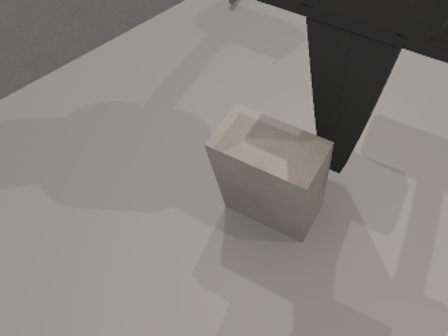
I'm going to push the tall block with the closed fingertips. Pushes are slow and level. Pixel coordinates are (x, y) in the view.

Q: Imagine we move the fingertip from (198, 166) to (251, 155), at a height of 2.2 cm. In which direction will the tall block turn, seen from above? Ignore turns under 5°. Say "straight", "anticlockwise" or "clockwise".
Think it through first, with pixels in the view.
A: In the view, it goes mostly right.
The center of mass is at (272, 179). Projected to the push's height, it's at (272, 187).
The push's line passes above the center of mass.
Pushing right, above the center of mass, turns it clockwise.
Answer: clockwise
